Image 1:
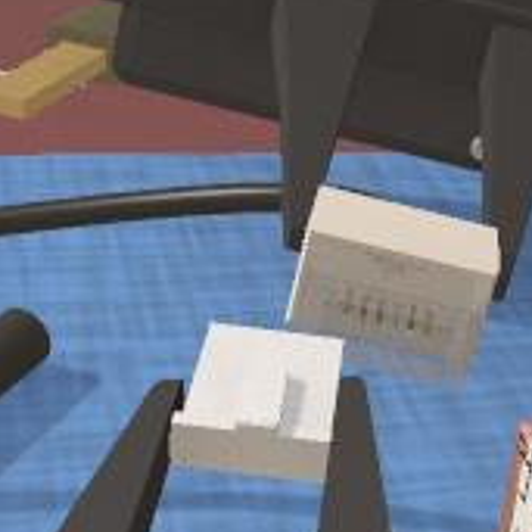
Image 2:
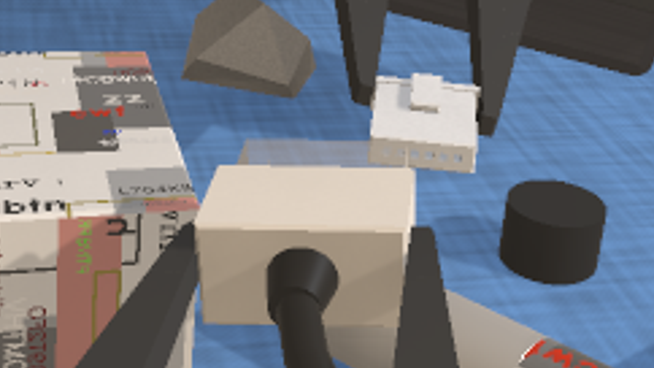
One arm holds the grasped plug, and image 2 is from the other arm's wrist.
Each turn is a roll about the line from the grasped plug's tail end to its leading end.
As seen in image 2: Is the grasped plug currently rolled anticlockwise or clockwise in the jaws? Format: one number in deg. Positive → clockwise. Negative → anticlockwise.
-9.1
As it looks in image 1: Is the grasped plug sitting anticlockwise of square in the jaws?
No
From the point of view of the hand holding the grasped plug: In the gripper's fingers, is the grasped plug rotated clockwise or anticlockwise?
Clockwise
